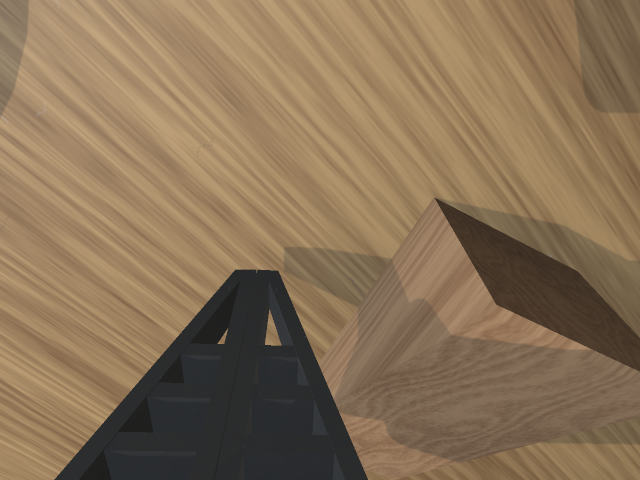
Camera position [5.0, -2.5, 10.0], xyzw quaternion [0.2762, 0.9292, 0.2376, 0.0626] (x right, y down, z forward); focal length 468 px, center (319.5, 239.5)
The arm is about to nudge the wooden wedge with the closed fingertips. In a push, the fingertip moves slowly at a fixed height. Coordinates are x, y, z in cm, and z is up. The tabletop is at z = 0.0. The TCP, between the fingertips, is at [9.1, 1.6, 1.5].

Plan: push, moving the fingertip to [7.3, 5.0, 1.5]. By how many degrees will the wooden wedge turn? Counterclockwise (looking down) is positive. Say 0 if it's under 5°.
0

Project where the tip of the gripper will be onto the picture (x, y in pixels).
[405, 347]

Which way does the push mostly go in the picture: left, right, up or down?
right

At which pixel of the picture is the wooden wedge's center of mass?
[449, 364]
